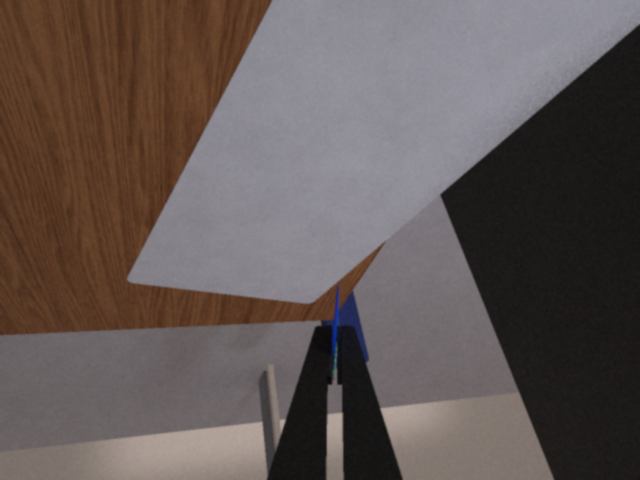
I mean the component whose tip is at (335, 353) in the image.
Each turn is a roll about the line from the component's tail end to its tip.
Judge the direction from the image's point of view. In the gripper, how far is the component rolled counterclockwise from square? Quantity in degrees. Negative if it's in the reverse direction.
-4.8
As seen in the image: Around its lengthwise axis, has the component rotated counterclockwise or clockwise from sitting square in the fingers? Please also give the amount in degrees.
Clockwise, 4.8 degrees
